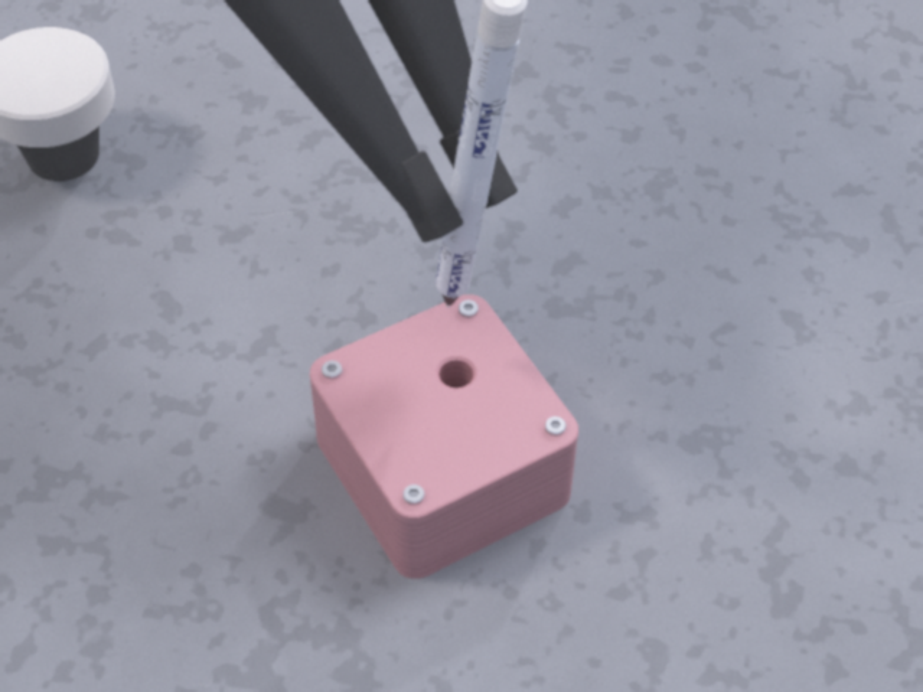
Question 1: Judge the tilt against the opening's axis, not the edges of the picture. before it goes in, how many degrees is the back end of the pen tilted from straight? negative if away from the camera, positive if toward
+7.1°
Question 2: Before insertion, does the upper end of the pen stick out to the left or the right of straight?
right
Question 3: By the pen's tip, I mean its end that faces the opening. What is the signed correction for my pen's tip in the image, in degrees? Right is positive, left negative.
5.5°
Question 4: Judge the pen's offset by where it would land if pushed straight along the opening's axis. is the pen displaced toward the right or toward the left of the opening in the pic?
toward the left
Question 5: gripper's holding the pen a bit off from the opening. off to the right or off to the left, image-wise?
to the left
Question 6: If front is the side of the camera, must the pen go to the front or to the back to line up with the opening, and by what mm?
To the front, 4 mm.
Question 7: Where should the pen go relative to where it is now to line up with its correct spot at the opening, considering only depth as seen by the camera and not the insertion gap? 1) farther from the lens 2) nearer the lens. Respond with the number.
2
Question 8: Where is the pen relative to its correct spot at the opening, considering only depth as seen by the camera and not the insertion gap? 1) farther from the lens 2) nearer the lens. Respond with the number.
1
